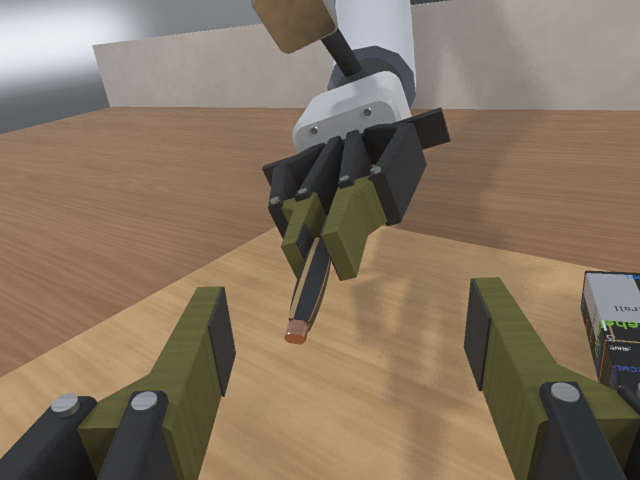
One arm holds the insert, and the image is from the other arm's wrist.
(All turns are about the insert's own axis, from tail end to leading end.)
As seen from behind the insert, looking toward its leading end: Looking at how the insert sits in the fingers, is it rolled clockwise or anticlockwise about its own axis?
Anticlockwise
